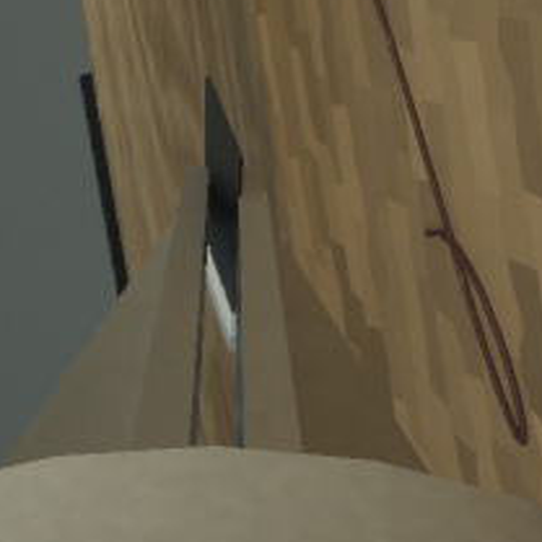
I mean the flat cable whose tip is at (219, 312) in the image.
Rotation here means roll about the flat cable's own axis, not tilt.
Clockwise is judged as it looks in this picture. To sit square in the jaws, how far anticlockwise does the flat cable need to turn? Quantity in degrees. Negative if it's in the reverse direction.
-19
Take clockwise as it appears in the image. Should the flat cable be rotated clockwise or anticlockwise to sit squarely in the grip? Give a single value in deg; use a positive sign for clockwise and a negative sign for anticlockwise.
19
